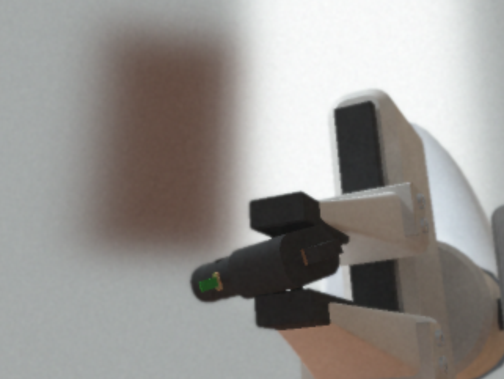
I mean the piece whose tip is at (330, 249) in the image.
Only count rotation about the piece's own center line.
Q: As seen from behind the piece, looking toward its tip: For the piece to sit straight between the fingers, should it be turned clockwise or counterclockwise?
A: counterclockwise
